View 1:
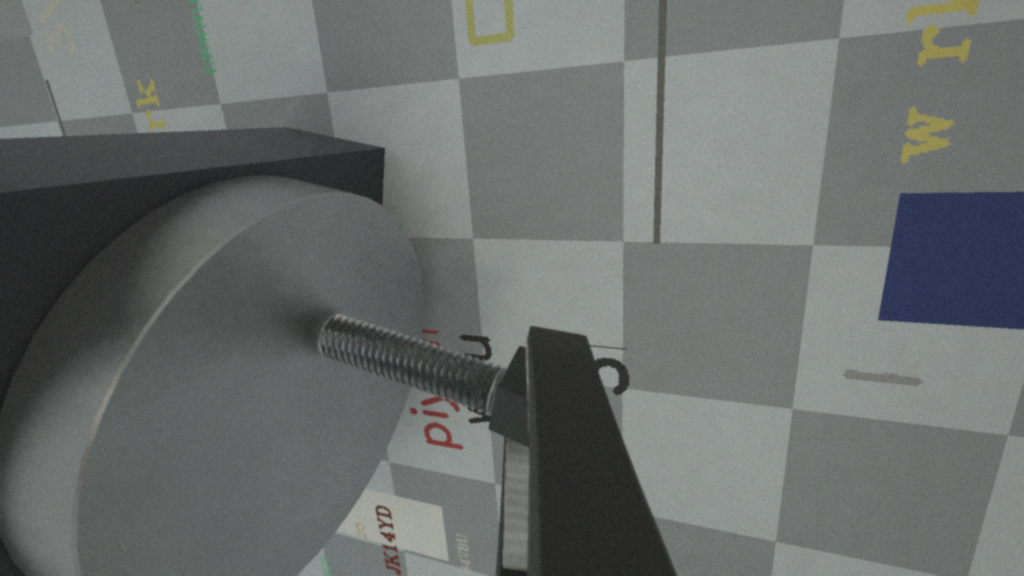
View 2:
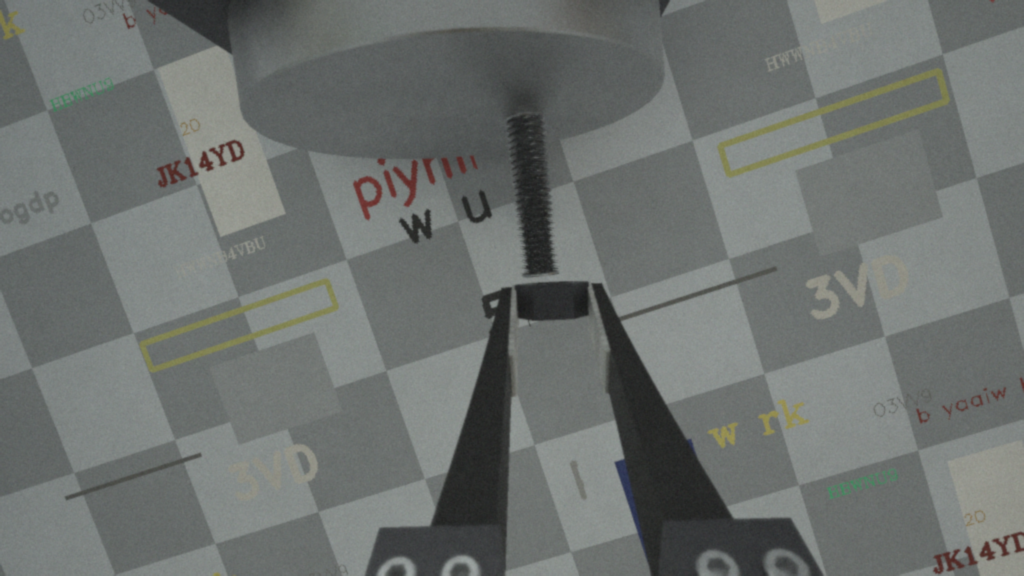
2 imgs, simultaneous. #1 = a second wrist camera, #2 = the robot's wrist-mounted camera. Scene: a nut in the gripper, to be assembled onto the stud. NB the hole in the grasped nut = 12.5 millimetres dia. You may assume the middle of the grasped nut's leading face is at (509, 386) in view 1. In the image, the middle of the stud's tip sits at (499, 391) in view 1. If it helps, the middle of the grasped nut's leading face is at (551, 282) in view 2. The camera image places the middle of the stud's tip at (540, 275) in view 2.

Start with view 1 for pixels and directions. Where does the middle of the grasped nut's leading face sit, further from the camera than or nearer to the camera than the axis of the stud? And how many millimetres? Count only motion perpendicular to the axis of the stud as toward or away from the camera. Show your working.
View 1: leading end at (509, 386), stud at (499, 391)
View 2: leading end at (551, 282), stud at (540, 275)
Let g be the gap along the axis, d the offset away from view 1's camera, and s the offset downward in view 1
s ≈ -1.8 mm
In view 1 it looks 1.8 mm out along the axis: 0.97 g + 0.24 d = 1.8
In view 2 it looks 2.9 mm across the axis (right is positive): -0.58 d - 0.82 s = 2.9
Solving: g = 2.5 mm, d = -2.5 mm
So: 2.5 mm nearer
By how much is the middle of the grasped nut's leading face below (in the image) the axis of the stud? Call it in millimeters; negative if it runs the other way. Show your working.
Leading end at (509, 386), stud at (499, 391)
Gap along the axis ≈ 2.4 mm
Pushed straight on, it lands at (499, 383)
Its miss has a component of 8.2 px toward the top of the picture
Scale that way ≈ 4.43 px/mm
Offset = 8.2 / 4.43 = 1.9 mm
So: -1.9
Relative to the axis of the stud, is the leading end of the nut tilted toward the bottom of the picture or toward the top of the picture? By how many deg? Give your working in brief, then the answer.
Leading end at (509, 386)
10 mm back along its center line: (550, 403)
If it were straight, that would be at (551, 400)
The difference has a component of 2.9 px toward the bottom of the picture
At about 4.6 px/mm, that's 2.9 / 4.6 = 0.6 mm
Its tail end leans asin(0.6 / 10) = 3° that way, so its leading end points toward the top of the picture
So: 3° up
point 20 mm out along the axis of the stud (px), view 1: (582, 420)
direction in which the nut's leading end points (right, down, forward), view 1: [-0.91, -0.32, 0.28]
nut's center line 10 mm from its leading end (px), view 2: (553, 316)
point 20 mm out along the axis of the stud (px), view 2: (547, 340)
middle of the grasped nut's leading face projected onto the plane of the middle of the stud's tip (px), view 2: (550, 274)
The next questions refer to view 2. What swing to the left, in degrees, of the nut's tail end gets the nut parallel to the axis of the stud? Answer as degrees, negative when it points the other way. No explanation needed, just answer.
-3
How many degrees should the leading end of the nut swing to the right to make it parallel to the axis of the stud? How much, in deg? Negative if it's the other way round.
-3
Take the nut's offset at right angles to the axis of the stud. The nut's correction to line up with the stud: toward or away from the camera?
Away
